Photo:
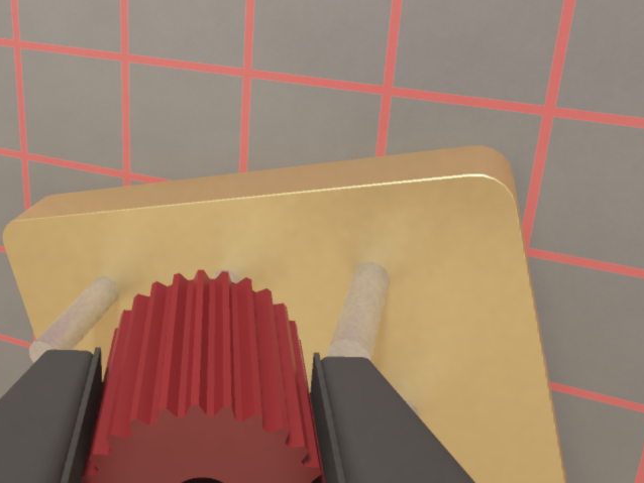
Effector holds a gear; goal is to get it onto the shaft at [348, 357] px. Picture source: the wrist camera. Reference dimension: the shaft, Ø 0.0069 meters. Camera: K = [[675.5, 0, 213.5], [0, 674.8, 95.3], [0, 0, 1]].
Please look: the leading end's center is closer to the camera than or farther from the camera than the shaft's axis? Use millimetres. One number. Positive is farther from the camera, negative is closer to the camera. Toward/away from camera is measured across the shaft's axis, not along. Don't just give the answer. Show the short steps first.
Leading end at (206, 351), shaft at (348, 357)
Gap along the axis ≈ 21.1 mm
Pushed straight on, it lands at (253, 271)
Its miss has a component of 35.1 px closer to the camera
Scale that way ≈ 5.07 px/mm
Offset = 35.1 / 5.07 = 6.9 mm
Answer: -6.9
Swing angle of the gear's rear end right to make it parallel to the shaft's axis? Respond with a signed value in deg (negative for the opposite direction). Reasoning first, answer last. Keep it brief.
Leading end at (206, 351)
20 mm back along its center line: (203, 477)
If it were straight, that would be at (139, 463)
The difference has a component of 63.6 px right
At about 9.37 px/mm, that's 63.6 / 9.37 = 6.8 mm
Its rear end leans asin(6.8 / 20) = 20° that way, so its leading end points left
Answer: -20
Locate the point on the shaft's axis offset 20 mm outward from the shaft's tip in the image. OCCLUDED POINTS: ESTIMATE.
(322, 450)
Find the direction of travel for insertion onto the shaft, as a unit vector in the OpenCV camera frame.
[0.35, -0.28, 0.89]
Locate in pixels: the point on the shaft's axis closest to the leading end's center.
(320, 456)
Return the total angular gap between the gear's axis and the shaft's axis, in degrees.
20 degrees
